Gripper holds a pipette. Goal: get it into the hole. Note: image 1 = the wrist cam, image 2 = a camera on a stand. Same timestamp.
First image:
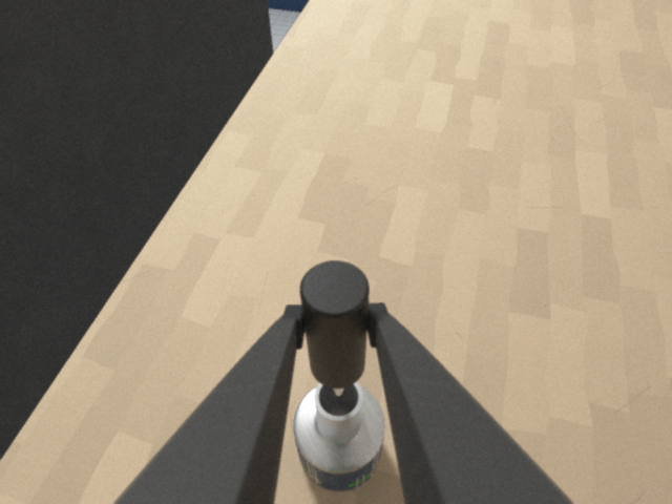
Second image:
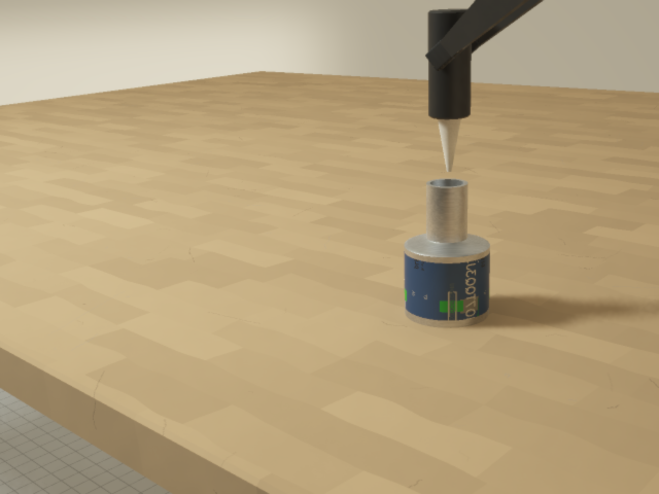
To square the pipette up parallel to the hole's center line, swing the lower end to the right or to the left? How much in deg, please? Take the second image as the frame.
0 degrees

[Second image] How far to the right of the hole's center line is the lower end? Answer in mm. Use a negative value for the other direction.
1.1

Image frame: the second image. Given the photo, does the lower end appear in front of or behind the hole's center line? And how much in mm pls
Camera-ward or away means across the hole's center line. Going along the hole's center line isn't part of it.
In front, 0.3 mm

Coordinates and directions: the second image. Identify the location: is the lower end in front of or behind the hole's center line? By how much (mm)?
In front, 0.3 mm
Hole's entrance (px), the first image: [338, 396]
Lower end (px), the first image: [338, 393]
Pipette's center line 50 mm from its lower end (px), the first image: [336, 334]
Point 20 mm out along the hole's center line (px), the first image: [338, 376]
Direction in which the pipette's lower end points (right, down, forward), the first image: [0.02, 0.63, 0.78]
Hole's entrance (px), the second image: [447, 183]
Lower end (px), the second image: [449, 171]
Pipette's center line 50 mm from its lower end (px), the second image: [449, 70]
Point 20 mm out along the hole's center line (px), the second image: [447, 143]
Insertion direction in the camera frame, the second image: [0.04, 0.95, 0.30]
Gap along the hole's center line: 6.1 mm
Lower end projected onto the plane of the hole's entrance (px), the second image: [449, 183]
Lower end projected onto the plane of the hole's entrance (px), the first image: [338, 399]

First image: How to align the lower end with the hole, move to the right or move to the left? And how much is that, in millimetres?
Left, 0.1 mm
